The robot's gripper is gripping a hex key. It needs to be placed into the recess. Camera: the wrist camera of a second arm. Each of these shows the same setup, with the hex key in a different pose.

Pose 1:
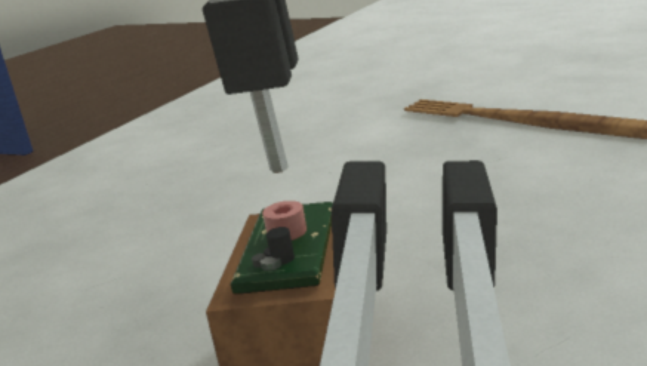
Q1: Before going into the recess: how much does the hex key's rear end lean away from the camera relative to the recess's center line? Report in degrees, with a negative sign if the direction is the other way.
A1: -4.1
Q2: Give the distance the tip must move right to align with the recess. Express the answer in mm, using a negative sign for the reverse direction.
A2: -1.2
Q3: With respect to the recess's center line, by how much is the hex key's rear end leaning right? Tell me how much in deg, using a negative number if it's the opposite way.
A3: -3.1

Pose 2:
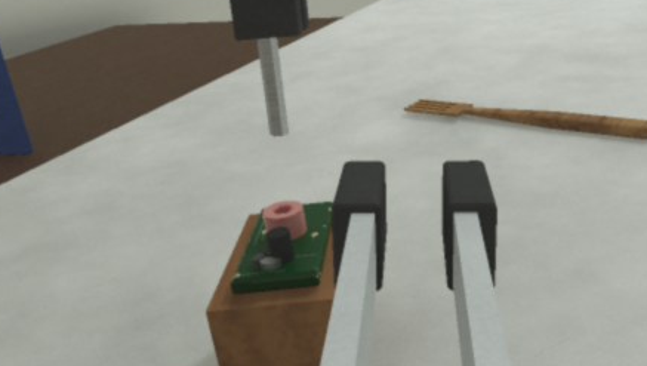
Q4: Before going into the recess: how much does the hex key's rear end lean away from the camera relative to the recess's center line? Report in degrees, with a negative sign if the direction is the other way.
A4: 4.6
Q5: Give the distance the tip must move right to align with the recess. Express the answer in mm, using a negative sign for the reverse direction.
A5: -3.0
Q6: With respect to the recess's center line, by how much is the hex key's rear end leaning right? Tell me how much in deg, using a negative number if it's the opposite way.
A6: 3.0

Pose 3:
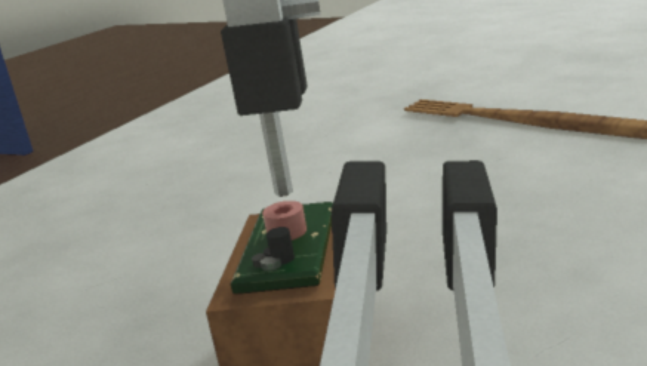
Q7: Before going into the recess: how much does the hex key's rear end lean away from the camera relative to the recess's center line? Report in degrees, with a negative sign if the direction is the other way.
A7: 0.0
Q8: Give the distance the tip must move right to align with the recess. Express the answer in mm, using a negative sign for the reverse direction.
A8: -1.2
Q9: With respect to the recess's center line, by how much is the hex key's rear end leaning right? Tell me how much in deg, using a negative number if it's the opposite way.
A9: 0.0

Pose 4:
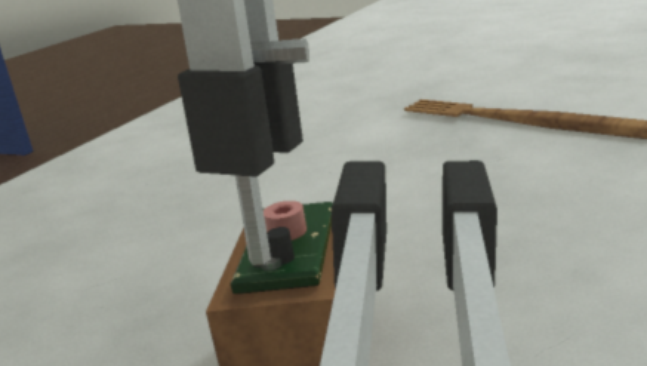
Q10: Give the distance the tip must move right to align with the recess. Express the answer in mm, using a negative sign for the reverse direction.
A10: 8.2
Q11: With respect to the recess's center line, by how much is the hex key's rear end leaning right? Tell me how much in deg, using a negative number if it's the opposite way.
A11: 2.1

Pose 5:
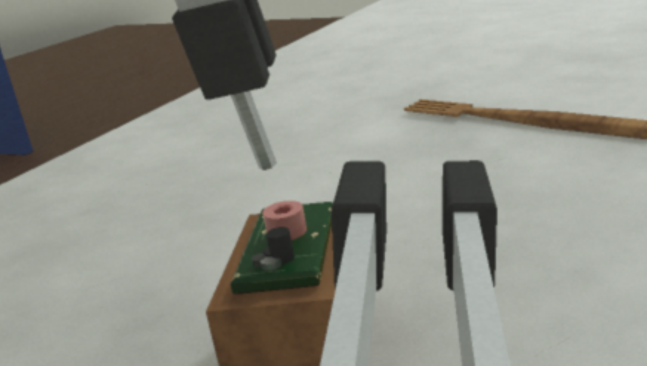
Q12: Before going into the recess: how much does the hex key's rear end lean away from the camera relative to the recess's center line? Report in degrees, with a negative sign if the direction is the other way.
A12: -6.7
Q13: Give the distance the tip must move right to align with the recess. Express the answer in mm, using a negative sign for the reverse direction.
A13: 1.7
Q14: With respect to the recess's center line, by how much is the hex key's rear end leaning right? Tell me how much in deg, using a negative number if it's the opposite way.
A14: -8.6

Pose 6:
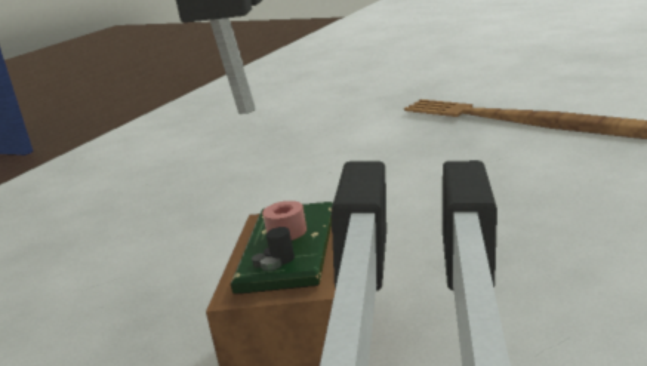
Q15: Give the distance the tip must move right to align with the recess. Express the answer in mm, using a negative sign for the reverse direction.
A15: 4.3
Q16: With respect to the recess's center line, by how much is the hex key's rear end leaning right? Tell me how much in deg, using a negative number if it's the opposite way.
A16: -5.2

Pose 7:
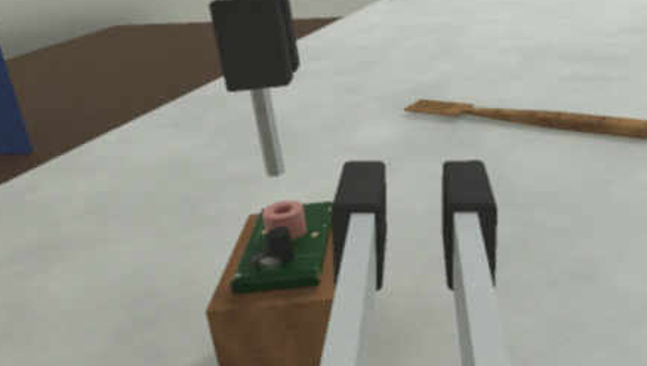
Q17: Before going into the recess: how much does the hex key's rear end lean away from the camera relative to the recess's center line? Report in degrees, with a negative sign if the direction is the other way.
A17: 0.0
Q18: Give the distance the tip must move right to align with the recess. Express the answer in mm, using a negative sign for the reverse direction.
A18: 0.0
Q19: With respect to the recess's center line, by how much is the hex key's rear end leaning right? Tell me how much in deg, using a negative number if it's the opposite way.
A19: 0.0

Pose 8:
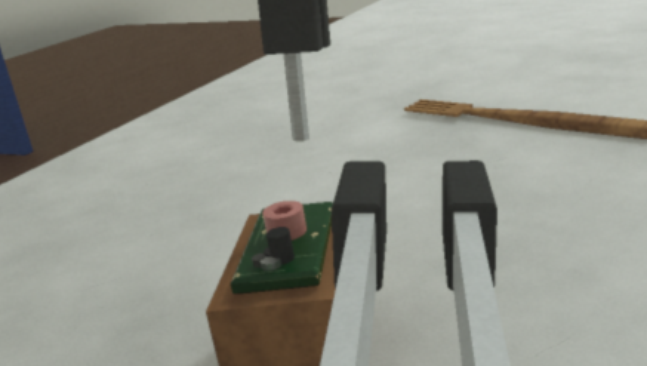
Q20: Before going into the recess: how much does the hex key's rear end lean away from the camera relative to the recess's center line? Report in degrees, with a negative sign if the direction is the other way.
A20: 8.0
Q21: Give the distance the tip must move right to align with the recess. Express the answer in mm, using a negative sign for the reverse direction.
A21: -8.9
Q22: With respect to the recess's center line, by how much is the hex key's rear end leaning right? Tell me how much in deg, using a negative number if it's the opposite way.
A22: 4.1
